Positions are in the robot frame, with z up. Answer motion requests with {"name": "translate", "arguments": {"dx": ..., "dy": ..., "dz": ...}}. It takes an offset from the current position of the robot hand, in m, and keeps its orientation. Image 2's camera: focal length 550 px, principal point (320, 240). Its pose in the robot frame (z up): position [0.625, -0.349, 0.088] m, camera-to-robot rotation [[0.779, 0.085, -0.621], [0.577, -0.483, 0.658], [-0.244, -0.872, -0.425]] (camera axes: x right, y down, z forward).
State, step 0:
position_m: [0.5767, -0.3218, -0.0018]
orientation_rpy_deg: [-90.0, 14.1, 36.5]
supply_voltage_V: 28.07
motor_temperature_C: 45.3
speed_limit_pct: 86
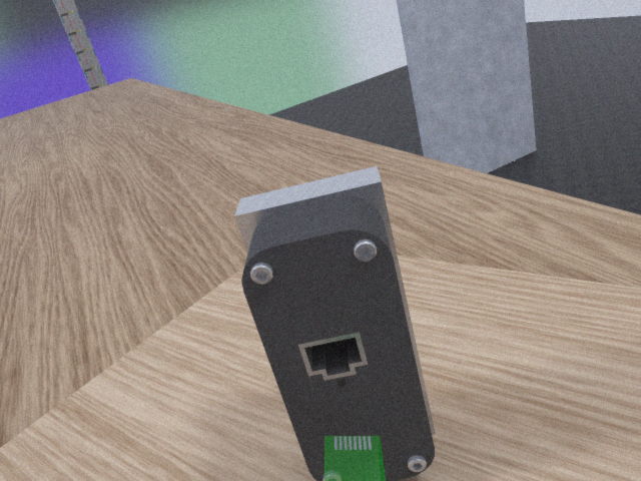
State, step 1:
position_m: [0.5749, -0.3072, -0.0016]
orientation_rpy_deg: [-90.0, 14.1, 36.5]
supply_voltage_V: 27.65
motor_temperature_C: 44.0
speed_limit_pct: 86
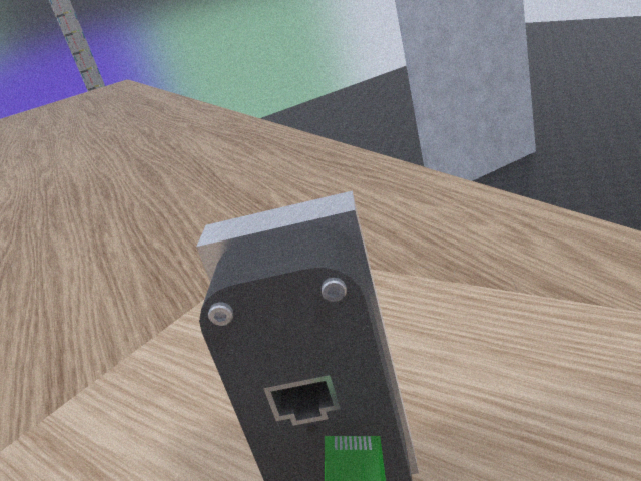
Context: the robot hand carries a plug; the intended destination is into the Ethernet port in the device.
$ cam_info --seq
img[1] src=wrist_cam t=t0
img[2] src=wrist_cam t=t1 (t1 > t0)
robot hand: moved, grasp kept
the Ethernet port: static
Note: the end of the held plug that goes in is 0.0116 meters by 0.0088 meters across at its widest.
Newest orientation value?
[-90.0, 14.1, 36.5]
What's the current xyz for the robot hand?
[0.5749, -0.3072, -0.0016]
